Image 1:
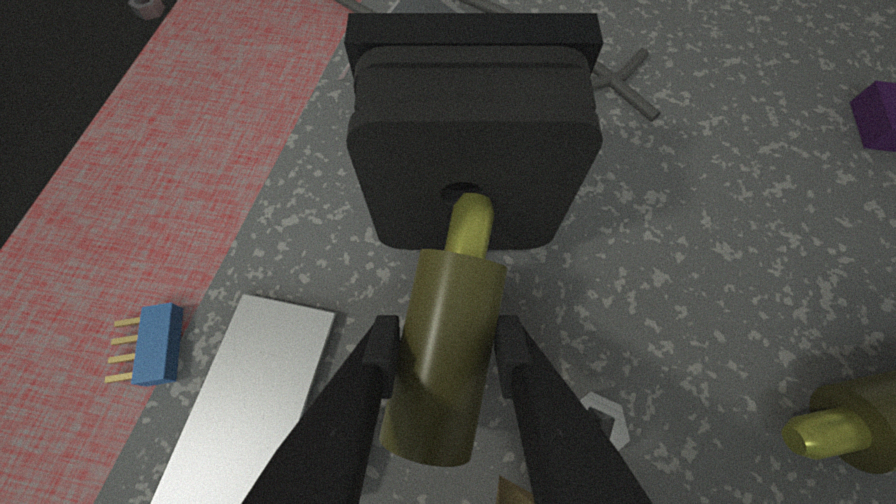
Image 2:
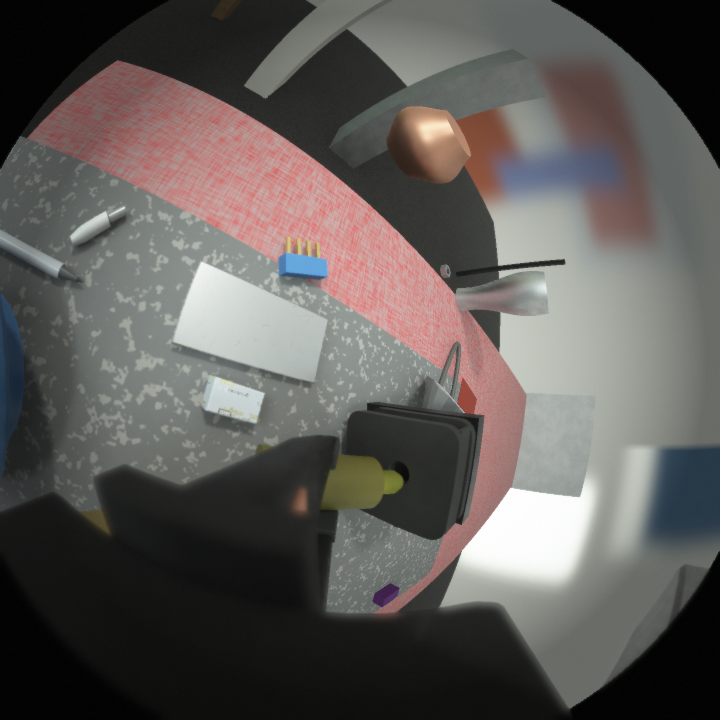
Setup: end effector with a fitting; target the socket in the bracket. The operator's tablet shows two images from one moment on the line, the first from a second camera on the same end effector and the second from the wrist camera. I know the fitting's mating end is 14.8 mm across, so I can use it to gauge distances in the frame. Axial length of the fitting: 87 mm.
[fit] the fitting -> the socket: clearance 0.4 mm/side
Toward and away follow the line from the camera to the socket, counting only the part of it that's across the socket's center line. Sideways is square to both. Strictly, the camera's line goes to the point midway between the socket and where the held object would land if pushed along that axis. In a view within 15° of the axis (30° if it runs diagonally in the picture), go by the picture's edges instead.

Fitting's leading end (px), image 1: [476, 197]
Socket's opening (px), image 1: [462, 195]
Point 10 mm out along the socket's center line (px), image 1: [462, 219]
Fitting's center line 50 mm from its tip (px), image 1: [448, 335]
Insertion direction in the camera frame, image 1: [0.00, -0.91, 0.41]
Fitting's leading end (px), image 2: [398, 481]
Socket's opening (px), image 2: [398, 473]
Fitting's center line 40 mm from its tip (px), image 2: [342, 482]
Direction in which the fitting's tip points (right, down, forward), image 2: [0.84, 0.26, 0.47]
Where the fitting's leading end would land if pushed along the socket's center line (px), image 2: [399, 480]
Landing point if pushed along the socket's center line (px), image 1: [476, 192]

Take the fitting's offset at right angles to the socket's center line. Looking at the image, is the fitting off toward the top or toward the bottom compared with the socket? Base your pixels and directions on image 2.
It's off toward the bottom of the image.

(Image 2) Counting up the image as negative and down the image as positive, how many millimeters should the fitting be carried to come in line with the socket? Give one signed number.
-4.9 mm

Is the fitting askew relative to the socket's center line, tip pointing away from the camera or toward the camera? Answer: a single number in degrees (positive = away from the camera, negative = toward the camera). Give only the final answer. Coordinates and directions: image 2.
-6

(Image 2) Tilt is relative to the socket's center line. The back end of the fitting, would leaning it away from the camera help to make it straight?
No

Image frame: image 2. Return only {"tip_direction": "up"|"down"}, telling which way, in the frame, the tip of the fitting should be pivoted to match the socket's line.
{"tip_direction": "up"}

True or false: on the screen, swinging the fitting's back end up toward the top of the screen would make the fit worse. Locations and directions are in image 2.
True
